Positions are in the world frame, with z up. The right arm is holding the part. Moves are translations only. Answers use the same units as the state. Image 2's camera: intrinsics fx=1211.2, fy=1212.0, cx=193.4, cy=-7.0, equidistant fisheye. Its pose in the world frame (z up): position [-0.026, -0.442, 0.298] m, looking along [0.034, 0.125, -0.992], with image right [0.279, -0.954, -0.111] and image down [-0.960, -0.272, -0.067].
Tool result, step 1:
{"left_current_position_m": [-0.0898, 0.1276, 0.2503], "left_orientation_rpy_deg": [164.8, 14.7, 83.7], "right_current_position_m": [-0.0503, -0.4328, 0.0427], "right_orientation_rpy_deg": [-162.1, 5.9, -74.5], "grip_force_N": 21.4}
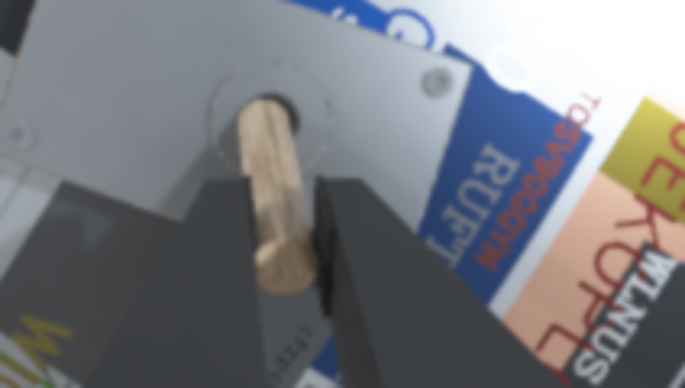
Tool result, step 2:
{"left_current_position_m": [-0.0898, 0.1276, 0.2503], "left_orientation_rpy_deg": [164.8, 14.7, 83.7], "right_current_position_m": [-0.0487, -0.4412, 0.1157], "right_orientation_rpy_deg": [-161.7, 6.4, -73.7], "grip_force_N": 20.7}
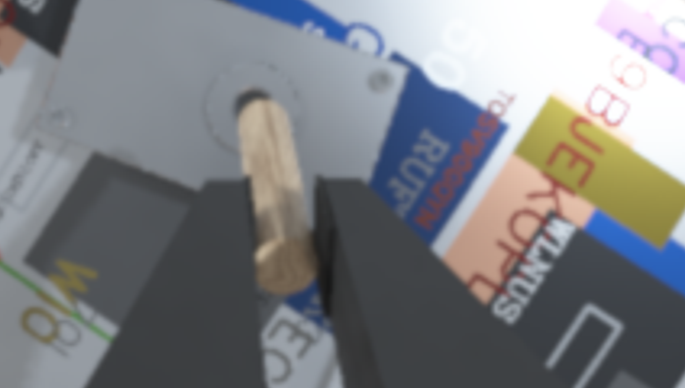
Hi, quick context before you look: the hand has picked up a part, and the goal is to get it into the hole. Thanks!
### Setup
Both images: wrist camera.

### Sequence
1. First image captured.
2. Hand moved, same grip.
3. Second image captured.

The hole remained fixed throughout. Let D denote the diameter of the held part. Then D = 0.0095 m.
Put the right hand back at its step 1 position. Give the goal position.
[-0.0503, -0.4328, 0.0427]

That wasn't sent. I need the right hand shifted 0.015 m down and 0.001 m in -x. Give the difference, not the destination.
[-0.0010, 0.0000, -0.0150]
